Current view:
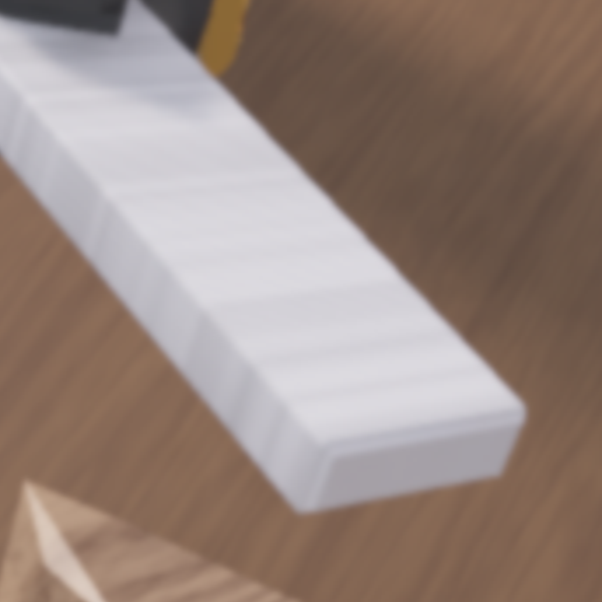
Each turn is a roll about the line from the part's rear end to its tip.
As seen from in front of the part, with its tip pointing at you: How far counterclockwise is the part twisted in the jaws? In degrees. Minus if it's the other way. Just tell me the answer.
-12.3
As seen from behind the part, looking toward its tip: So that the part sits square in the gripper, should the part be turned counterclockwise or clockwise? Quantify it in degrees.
12.3 deg clockwise
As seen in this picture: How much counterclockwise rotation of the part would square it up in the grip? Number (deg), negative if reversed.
12.3
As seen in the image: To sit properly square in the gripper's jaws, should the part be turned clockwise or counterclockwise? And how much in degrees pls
12.3 deg counterclockwise
